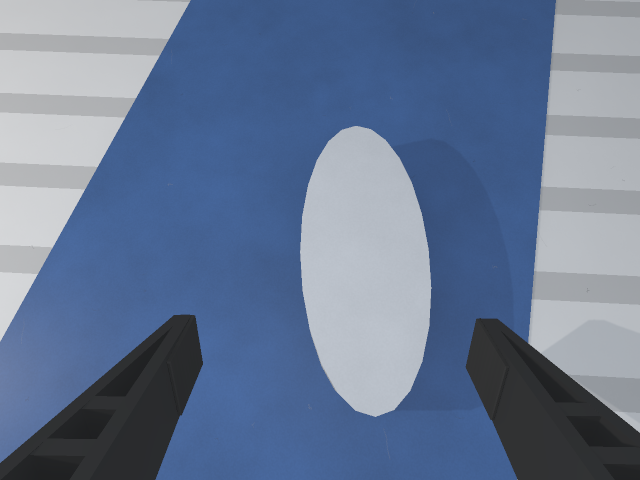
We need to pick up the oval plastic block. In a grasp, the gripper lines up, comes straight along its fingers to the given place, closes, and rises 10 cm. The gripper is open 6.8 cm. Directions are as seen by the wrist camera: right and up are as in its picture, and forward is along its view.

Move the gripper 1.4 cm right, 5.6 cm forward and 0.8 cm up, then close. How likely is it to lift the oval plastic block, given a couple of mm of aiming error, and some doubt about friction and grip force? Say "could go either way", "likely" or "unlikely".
could go either way
